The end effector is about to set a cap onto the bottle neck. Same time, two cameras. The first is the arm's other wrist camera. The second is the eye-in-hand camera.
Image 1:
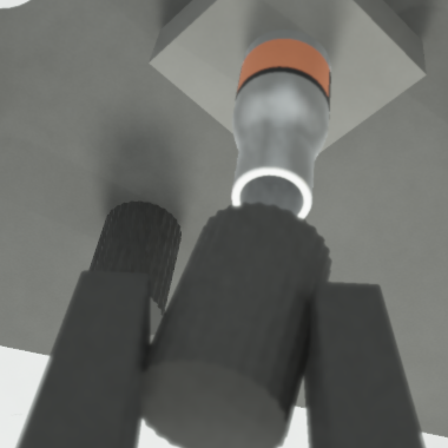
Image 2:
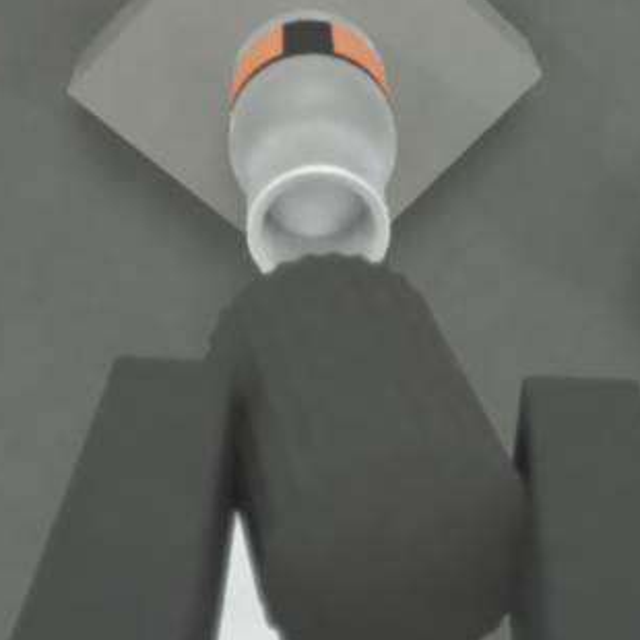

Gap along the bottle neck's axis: 18 mm
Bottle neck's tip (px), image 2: [318, 233]
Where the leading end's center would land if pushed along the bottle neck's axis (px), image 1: [273, 183]
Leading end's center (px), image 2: [322, 357]

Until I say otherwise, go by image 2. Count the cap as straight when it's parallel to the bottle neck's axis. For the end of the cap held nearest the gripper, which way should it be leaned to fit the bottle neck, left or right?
left

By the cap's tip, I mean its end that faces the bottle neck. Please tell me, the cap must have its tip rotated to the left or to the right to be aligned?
To the right.
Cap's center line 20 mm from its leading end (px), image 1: [231, 351]
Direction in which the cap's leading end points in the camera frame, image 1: [0.21, -0.63, 0.75]

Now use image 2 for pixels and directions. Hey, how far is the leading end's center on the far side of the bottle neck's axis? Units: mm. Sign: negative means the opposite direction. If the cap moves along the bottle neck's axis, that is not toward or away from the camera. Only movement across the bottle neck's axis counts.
4

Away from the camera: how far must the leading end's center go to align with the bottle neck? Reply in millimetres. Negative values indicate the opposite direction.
-4
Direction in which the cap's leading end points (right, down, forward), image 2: [-0.28, -0.43, 0.86]
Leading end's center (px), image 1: [265, 254]
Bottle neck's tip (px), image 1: [271, 200]
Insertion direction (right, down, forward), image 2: [-0.13, -0.44, 0.89]
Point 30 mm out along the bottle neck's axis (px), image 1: [256, 330]
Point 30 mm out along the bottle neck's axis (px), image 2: [329, 391]

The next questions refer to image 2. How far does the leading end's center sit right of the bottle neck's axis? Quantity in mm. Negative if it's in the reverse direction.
0
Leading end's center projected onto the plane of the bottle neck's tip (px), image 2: [317, 267]

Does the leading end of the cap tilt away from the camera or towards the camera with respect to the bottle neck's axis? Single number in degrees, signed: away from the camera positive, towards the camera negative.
-0.3
